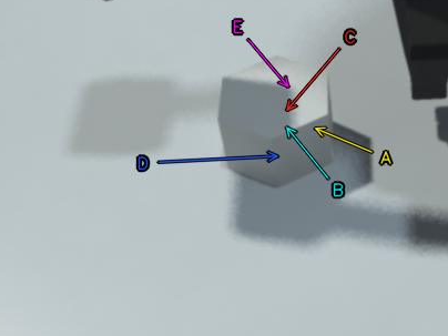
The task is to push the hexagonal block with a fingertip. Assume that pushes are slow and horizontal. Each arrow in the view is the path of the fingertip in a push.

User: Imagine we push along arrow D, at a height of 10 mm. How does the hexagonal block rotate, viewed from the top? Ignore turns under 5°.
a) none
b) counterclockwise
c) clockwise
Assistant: b
